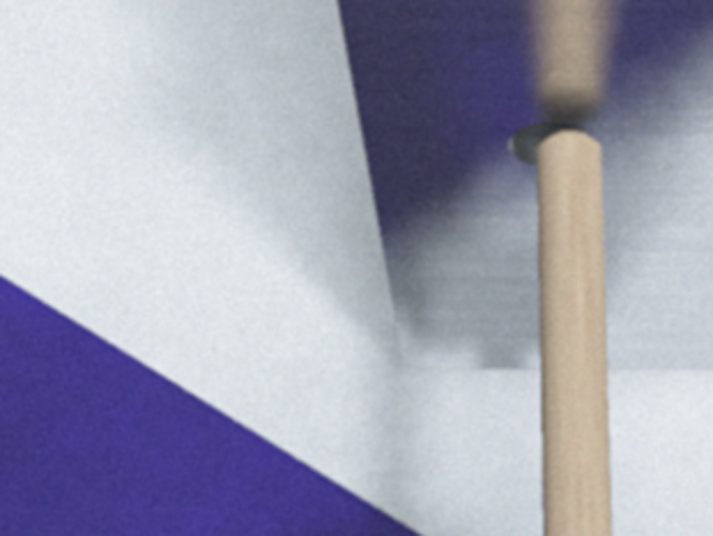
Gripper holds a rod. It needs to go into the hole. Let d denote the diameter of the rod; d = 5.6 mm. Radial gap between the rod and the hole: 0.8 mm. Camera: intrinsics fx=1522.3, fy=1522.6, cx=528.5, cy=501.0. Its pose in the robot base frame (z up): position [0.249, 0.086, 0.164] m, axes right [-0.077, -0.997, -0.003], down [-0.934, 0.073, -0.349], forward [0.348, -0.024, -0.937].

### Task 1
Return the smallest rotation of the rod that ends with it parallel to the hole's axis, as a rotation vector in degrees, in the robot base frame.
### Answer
[0, 2, -1]

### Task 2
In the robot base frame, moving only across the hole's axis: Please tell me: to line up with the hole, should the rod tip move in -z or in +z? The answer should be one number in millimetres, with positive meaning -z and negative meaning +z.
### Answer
2.4

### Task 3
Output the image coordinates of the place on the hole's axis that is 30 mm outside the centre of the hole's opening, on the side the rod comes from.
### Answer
(548, 460)

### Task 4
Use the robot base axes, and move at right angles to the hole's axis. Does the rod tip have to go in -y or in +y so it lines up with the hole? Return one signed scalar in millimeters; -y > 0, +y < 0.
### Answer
-1.7

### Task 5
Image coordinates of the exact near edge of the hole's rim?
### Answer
(549, 122)

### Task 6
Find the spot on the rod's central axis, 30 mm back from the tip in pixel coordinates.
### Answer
(576, 468)

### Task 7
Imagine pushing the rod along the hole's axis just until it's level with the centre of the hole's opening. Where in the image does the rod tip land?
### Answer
(568, 129)

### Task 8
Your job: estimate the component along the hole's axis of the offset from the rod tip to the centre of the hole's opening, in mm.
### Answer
1.3 mm

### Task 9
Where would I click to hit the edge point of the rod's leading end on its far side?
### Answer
(568, 154)

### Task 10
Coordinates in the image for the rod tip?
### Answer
(568, 142)

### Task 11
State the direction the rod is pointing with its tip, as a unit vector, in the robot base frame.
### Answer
[1.00, -0.07, 0.03]

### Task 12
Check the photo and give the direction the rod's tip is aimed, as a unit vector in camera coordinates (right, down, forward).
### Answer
[-0.01, -0.95, 0.32]

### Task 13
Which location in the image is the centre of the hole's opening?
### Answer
(549, 145)

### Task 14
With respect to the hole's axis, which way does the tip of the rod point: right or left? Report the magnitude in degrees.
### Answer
left, 1°

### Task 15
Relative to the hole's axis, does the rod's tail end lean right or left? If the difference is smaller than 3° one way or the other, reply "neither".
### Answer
neither

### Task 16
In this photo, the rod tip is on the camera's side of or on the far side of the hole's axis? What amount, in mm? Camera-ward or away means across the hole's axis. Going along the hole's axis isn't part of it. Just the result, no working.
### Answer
camera's side, 2.4 mm
